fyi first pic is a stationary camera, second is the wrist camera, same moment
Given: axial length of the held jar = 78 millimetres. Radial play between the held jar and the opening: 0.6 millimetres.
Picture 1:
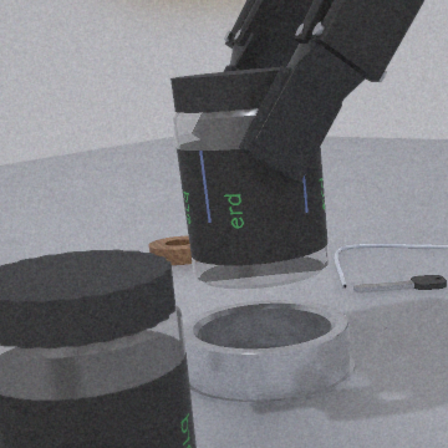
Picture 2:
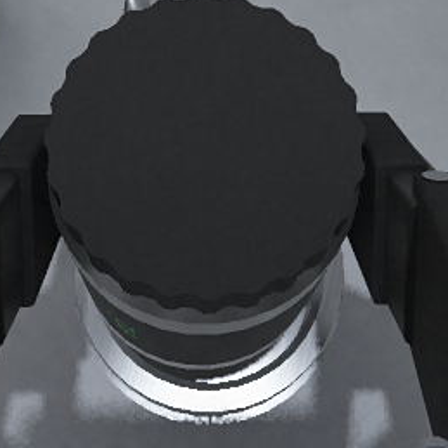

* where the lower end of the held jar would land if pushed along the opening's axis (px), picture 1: (266, 325)
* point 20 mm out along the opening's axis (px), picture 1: (261, 278)
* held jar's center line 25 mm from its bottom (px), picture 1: (255, 210)

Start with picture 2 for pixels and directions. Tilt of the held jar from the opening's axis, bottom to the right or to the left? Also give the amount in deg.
1 deg left
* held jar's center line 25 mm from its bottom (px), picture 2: (201, 219)
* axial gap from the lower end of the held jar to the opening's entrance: 23.7 mm
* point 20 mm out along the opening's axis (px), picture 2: (209, 251)
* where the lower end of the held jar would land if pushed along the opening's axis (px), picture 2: (200, 265)
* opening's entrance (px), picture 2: (208, 266)

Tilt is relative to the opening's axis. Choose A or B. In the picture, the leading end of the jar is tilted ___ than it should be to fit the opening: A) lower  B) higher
A
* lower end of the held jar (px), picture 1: (262, 271)
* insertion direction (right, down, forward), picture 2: [0.00, 0.42, 0.91]
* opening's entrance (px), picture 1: (264, 324)
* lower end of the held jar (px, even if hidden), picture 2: (199, 247)

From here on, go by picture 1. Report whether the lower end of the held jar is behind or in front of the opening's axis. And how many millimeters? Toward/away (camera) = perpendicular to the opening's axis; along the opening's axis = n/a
2.2 mm in front

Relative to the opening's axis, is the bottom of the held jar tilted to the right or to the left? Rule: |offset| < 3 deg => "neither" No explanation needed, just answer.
neither

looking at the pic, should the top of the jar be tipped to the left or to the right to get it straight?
right

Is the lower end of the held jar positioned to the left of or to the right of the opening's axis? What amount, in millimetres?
0.5 mm right

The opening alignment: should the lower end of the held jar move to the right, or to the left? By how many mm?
0.5 mm left
